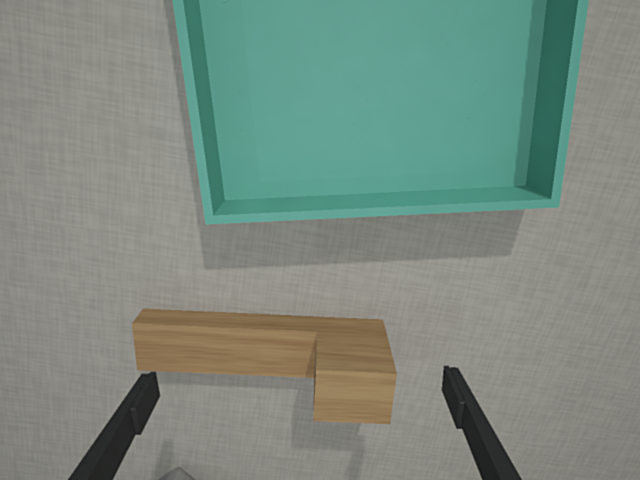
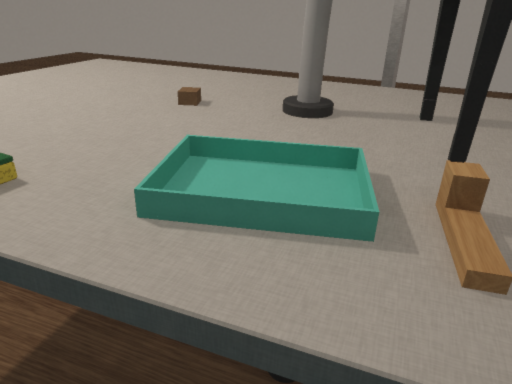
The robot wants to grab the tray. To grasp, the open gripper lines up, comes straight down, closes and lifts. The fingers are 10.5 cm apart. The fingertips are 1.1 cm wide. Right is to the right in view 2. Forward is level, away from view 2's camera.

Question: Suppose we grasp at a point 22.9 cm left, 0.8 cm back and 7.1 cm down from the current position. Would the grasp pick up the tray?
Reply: Yes.
